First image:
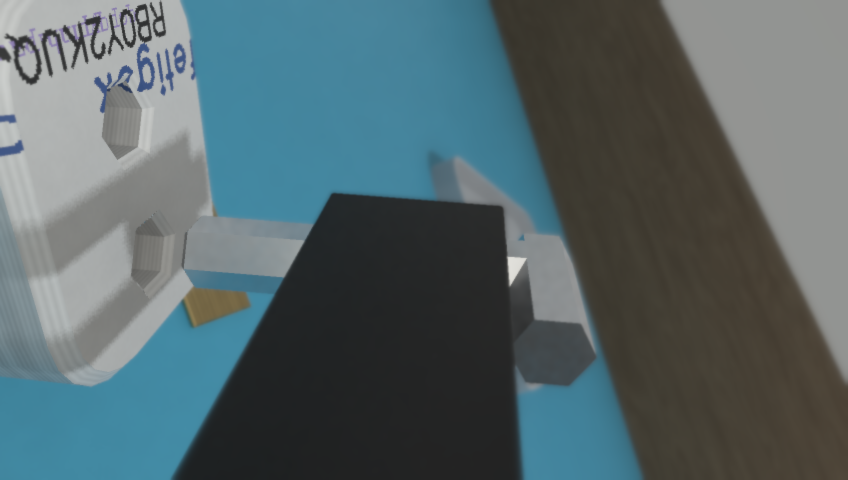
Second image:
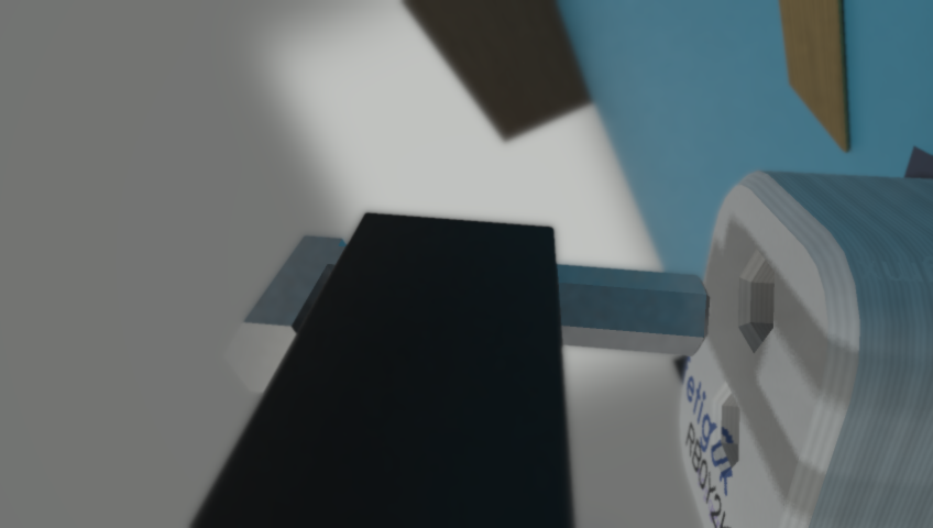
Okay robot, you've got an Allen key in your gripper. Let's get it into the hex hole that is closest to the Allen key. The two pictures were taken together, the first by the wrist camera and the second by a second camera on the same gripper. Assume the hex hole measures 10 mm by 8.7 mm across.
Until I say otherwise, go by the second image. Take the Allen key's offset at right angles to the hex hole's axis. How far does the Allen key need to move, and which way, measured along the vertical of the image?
2.1 mm toward the top
